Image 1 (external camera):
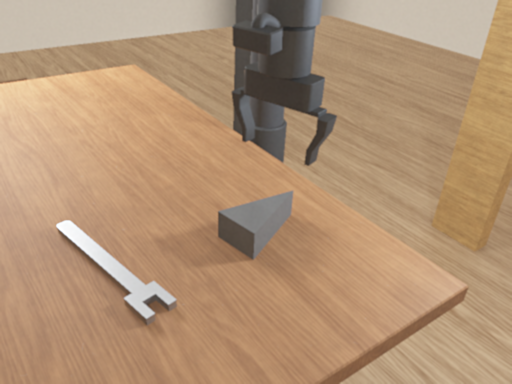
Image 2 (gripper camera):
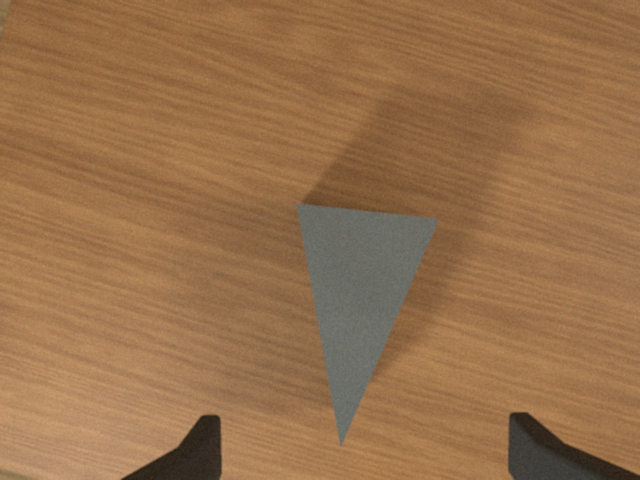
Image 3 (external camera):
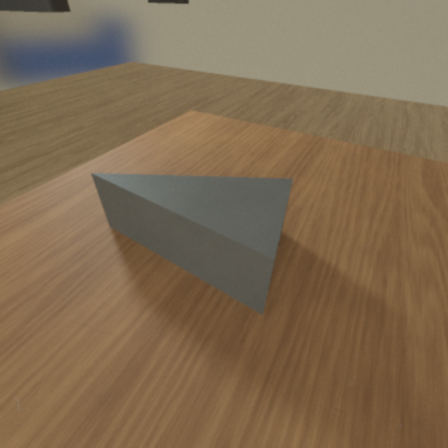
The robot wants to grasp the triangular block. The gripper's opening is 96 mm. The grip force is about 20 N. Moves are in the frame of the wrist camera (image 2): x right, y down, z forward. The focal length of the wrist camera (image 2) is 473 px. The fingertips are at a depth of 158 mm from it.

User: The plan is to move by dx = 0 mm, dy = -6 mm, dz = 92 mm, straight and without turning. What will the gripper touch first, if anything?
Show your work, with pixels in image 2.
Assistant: Path of the gripper's tip: (364, 444) to (348, 357)
Height above the table: 128 mm to 36 mm
Nothing is in the way.
Answer: Nothing

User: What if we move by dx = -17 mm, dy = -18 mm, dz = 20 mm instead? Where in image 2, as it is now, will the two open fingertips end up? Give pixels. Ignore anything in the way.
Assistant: (188, 374) and (442, 371)

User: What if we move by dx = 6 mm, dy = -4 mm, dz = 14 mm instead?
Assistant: (245, 418) and (508, 416)
